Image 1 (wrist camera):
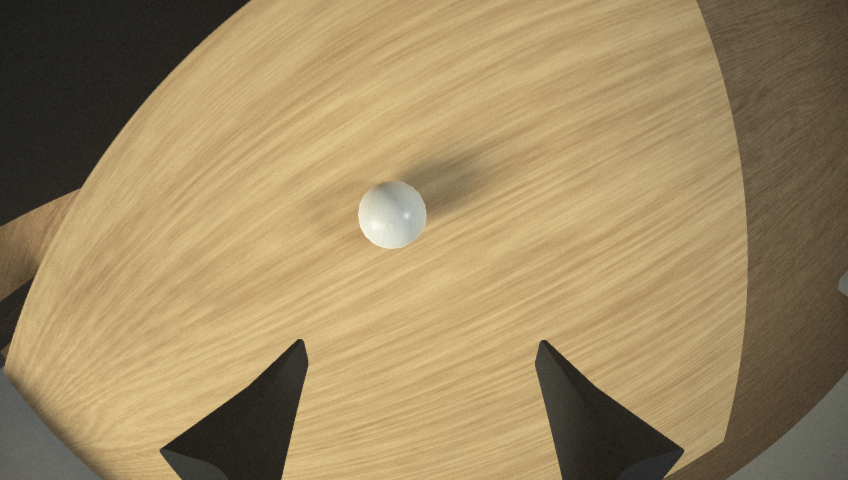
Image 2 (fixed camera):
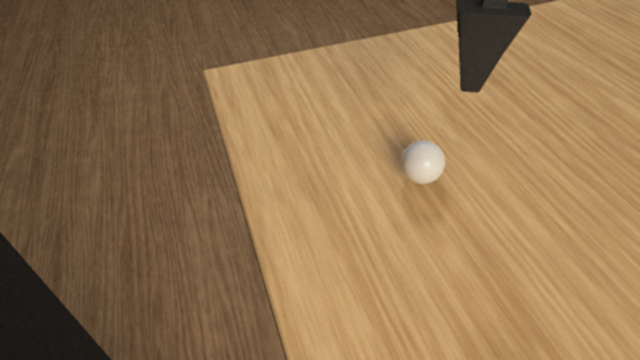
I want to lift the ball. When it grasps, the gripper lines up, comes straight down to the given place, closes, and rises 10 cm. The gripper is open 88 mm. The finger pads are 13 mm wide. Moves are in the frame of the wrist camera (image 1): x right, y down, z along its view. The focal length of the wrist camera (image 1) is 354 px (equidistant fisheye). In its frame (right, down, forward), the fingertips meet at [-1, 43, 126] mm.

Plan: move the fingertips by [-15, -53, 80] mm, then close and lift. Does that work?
Yes.

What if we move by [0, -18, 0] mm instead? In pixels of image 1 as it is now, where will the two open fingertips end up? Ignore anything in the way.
[303, 304] and [539, 305]

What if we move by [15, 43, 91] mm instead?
[377, 371] and [512, 370]

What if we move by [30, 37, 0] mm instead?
[387, 440] and [594, 425]

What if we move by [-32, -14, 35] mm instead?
[266, 297] and [448, 301]
